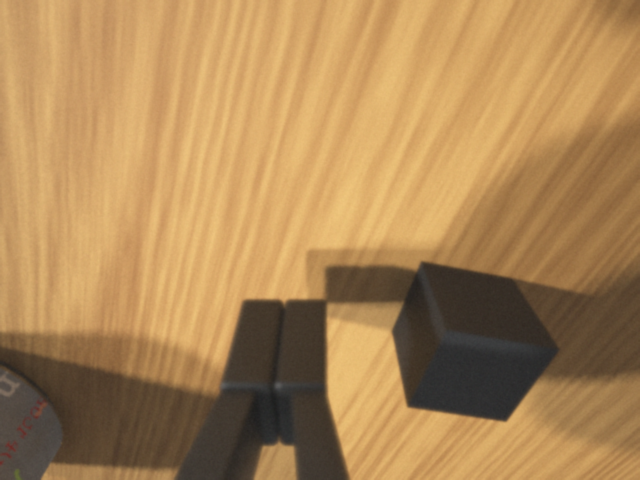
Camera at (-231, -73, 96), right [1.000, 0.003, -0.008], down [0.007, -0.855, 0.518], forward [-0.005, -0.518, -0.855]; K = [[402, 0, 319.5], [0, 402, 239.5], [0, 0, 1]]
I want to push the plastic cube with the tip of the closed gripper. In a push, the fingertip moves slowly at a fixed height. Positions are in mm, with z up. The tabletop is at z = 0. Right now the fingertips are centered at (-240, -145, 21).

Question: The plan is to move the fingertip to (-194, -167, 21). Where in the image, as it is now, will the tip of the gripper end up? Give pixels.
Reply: (453, 388)

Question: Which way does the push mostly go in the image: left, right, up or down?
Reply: right

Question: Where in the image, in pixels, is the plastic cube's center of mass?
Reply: (462, 339)

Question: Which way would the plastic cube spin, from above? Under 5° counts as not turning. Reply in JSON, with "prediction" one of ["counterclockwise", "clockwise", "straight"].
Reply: {"prediction": "counterclockwise"}

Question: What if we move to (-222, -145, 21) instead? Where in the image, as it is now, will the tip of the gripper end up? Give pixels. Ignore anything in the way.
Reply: (355, 328)

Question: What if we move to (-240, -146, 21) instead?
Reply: (286, 332)

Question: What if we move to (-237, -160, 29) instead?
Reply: (297, 394)
